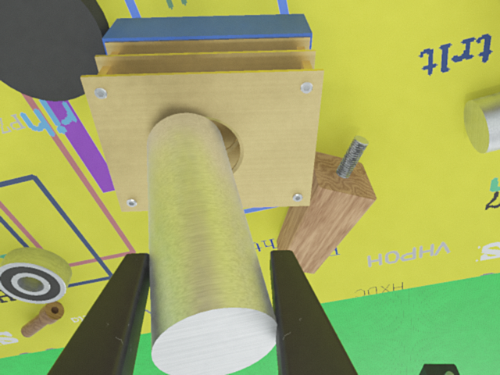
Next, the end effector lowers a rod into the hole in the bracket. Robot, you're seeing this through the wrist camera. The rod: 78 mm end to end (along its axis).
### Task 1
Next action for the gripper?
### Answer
Swing the rod's back end 10 deg left and 2 deg away from the camera, pivoting on its tip. Shift the rod 6.7 mm right and 3.1 mm away from the camera. Then slide it straight in.
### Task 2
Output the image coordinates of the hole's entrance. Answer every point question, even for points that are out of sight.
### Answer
[203, 152]
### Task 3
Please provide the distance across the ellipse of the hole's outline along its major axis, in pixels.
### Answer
75
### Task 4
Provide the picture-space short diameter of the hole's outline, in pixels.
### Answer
60
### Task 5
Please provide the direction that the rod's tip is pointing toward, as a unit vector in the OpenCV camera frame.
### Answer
[-0.21, -0.62, 0.75]
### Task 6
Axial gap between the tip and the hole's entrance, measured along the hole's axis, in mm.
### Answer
2.7 mm
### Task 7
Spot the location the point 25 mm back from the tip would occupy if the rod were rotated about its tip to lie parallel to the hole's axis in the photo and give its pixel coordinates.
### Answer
[178, 191]
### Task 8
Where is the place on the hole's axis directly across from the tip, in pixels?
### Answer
[202, 156]
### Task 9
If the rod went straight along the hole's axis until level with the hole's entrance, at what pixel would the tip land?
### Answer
[186, 142]
